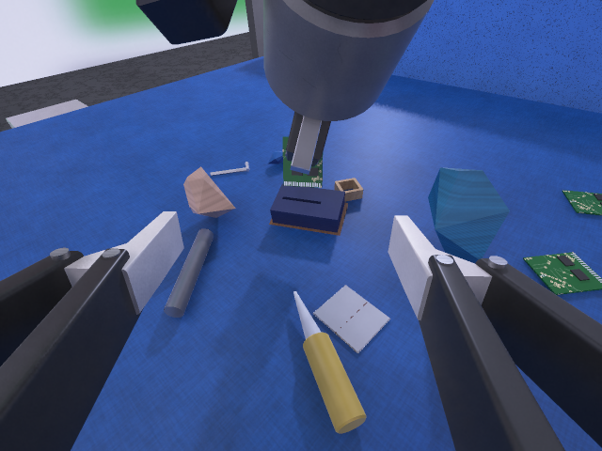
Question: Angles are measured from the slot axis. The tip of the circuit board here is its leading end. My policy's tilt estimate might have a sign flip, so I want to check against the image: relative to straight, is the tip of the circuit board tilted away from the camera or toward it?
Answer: The tip is tilted toward the camera.

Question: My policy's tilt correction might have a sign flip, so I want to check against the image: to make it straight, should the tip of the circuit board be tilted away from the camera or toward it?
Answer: The tip should be tilted away from the camera.

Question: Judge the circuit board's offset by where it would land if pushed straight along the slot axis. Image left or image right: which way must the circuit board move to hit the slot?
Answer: Image left

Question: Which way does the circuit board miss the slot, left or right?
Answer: right

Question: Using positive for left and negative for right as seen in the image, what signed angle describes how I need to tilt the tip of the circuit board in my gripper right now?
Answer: -6°

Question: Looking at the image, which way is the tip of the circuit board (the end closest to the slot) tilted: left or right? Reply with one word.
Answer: left

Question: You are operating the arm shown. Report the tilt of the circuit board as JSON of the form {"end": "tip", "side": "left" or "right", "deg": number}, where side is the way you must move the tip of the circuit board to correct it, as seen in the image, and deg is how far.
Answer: {"end": "tip", "side": "right", "deg": 6}
